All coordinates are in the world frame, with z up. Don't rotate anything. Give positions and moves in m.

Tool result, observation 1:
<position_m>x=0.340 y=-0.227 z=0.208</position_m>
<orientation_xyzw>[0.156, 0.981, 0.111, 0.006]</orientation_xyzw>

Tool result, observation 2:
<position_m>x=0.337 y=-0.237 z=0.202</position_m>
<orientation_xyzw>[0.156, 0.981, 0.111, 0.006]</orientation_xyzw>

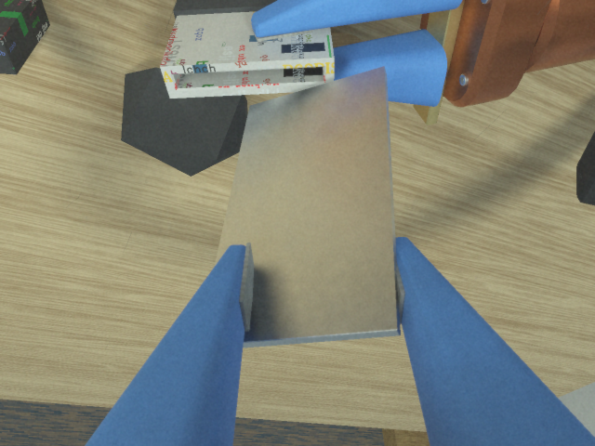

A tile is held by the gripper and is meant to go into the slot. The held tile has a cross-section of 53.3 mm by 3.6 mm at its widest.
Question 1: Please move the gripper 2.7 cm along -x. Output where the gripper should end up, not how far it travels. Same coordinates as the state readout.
x=0.310 y=-0.237 z=0.202
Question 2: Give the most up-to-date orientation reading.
[0.156, 0.981, 0.111, 0.006]
